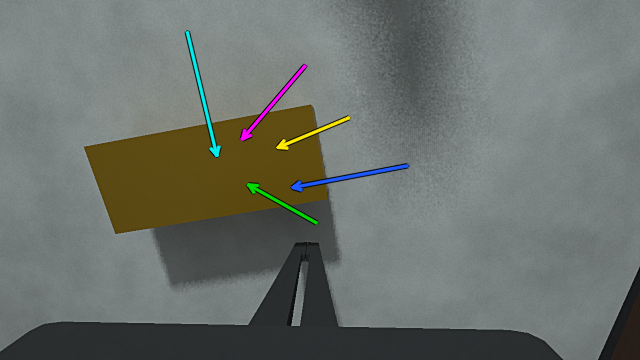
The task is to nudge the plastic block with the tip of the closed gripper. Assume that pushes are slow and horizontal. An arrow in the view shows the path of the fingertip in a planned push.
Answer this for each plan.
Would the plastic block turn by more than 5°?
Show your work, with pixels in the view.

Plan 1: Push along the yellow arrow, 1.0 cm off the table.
Center of mass: [220, 167]
Path: [348, 117] to [278, 147]
Looking along the push, its line passes 0.2 cm left of the center of mass.
That leaves almost no lever to turn it.
Answer: No
